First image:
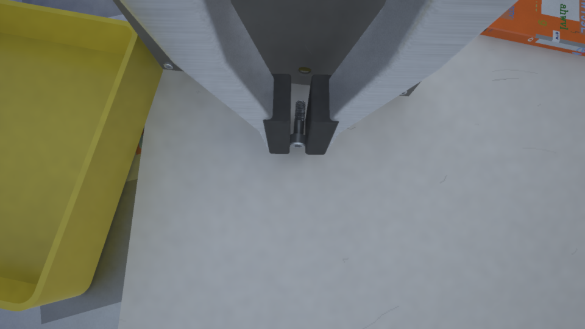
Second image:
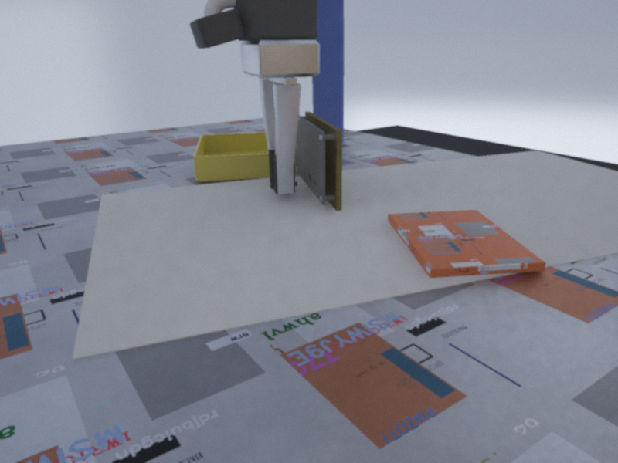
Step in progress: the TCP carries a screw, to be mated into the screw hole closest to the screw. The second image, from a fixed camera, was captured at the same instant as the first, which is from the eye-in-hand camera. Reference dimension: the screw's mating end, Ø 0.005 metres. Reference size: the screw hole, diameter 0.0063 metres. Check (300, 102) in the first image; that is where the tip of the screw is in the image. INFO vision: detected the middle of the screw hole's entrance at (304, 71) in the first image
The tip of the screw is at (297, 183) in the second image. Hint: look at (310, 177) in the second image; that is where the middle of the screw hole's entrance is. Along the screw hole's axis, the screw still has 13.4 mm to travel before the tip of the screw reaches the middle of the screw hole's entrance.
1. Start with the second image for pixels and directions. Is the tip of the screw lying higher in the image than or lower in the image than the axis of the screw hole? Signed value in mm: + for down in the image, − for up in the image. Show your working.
Tip at (297, 183), screw hole at (310, 177)
Gap along the axis ≈ 13.4 mm
Pushed straight in, it lands at (310, 182)
Its miss has a component of 5.1 px down in the image
Scale that way ≈ 1.0 px/mm
Offset = 5.1 / 1.0 = 5.1 mm
Answer: +5.1
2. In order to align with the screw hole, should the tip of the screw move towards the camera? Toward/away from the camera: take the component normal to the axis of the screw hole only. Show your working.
The second image: tip at (297, 183), screw hole at (310, 177)
The first image: tip at (300, 102), screw hole at (304, 71)
Let g be the gap along the axis, d the offset away from the second image's camera, and s the offset downward in the second image
s ≈ 5.1 mm
In the second image it looks 13.4 mm out along the axis: 0.98 g + 0.21 d = 13.4
In the first image it looks 0.0 mm across the axis (right is positive): -0.96 d + 0.28 s = 0.0
Solving: g = 13.4 mm, d = 1.5 mm
Answer: yes
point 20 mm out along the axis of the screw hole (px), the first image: (299, 110)
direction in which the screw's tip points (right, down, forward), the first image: [0.08, -0.97, 0.21]
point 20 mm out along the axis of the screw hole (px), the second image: (290, 178)
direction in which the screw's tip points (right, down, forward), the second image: [0.97, -0.13, 0.23]
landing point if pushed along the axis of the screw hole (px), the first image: (303, 77)
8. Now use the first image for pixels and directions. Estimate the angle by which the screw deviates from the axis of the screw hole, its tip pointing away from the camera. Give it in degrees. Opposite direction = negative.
-2
